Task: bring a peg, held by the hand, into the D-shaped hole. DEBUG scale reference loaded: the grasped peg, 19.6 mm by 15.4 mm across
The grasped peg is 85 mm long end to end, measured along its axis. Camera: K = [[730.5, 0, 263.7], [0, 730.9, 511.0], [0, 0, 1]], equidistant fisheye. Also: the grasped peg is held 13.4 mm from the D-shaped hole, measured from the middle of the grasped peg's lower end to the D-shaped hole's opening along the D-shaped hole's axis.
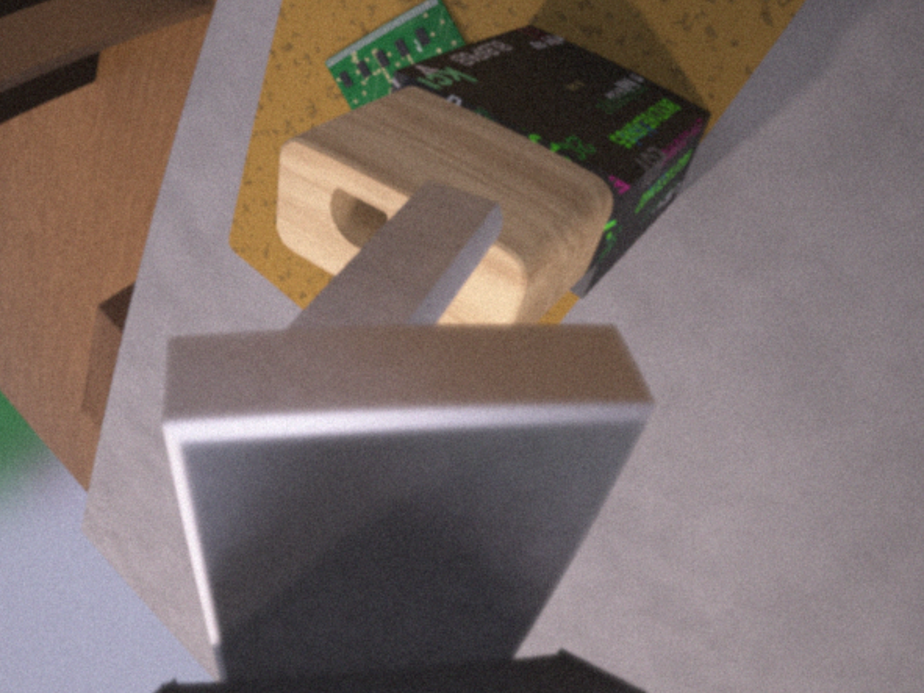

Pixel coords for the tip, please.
(459, 212)
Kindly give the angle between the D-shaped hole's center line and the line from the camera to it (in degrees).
46 degrees
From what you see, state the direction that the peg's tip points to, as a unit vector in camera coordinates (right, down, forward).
[0.54, -0.71, 0.46]
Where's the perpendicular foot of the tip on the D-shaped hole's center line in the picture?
(327, 236)
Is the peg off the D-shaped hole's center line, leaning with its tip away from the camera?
yes
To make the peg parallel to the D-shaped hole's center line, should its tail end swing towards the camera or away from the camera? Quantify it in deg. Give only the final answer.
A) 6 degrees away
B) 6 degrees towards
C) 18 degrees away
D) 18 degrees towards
A
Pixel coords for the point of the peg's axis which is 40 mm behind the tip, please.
(378, 310)
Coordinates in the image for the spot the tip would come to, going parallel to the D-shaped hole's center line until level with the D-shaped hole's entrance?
(489, 192)
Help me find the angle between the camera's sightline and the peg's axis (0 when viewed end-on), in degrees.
35 degrees
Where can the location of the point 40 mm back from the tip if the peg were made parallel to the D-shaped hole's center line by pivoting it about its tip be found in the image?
(344, 291)
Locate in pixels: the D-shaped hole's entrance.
(358, 217)
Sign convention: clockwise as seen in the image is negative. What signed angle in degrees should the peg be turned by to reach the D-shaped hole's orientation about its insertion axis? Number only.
-5
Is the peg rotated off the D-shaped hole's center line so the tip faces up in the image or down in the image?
up
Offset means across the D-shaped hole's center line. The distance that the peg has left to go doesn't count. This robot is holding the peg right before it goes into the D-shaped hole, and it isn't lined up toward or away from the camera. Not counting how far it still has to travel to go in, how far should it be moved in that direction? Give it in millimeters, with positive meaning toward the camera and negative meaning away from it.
-41.7 mm
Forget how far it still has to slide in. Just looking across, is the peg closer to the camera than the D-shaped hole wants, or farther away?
closer
